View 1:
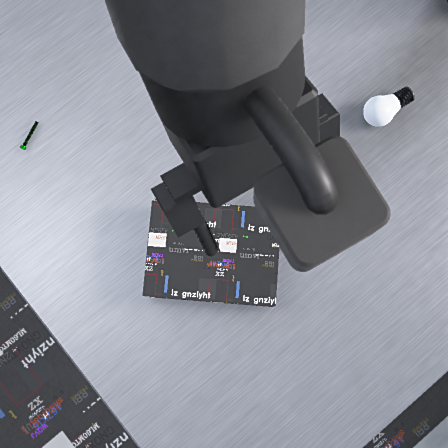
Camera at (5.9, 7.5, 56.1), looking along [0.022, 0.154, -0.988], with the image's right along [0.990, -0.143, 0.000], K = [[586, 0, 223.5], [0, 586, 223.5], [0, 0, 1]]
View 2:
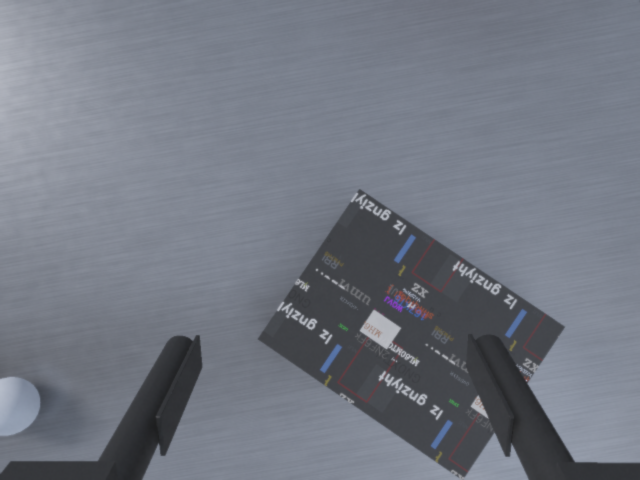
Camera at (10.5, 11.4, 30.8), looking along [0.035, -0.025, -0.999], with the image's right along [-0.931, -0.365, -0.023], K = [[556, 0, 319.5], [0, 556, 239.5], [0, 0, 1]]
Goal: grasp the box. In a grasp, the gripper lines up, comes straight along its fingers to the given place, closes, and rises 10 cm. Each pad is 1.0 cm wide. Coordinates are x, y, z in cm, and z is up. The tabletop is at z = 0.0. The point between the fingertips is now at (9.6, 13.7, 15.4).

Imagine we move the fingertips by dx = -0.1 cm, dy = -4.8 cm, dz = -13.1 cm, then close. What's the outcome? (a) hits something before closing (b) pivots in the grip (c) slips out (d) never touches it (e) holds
c

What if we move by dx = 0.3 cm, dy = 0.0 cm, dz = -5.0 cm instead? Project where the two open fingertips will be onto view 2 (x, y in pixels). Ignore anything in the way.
(224, 325) and (425, 324)

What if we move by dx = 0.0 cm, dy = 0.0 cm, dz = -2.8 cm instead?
(221, 336) and (445, 336)

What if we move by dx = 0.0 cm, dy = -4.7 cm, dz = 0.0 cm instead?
(264, 191) and (528, 189)

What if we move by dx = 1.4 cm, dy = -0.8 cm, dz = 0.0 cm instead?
(164, 305) and (428, 304)
